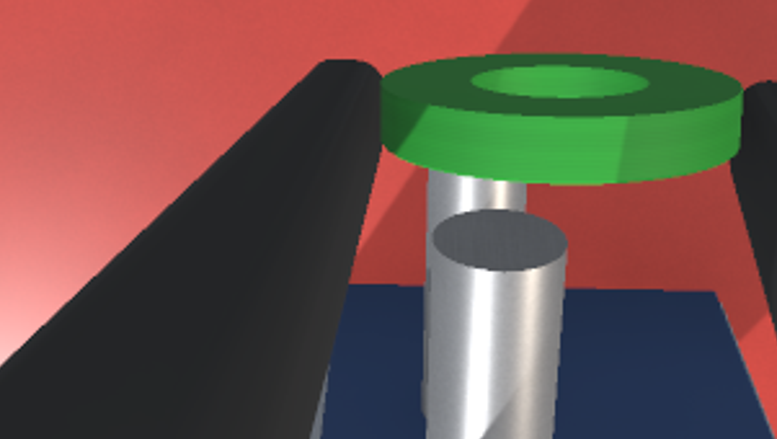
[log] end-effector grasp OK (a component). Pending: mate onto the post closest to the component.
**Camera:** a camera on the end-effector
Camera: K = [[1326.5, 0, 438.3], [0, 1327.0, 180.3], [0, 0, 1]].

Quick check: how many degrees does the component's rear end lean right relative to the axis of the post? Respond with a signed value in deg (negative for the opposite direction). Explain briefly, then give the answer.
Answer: Leading end at [558, 140]
10 mm back along its center line: [560, 49]
If it were straight, that would be at [564, 53]
The difference has a component of 4.0 px left
At about 9.4 px/mm, that's 4.0 / 9.4 = 0.4 mm
Its rear end leans asin(0.4 / 10) = 2° that way, so its leading end points right
So: -2
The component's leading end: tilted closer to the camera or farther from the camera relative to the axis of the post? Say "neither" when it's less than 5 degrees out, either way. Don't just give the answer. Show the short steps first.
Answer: If it were straight, the component would be seen about 67° from end-on
It's seen about 77° from end-on
Its rear end leans 77 - 67 = 10° farther from the camera, so its leading end points closer to the camera
So: Closer
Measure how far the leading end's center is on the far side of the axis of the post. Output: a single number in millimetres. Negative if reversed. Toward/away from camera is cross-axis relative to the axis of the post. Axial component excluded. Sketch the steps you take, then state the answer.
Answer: Leading end at [558, 140], post at [499, 238]
Gap along the axis ≈ 14.5 mm
Pushed straight on, it lands at [549, 257]
Its miss has a component of 15.5 px closer to the camera
Scale that way ≈ 4.04 px/mm
Offset = 15.5 / 4.04 = 3.8 mm
So: -3.8
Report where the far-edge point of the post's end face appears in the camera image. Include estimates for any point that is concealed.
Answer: [502, 209]
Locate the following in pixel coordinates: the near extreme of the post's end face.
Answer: [496, 271]
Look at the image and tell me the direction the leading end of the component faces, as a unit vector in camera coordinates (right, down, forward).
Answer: [0.00, 0.97, 0.25]
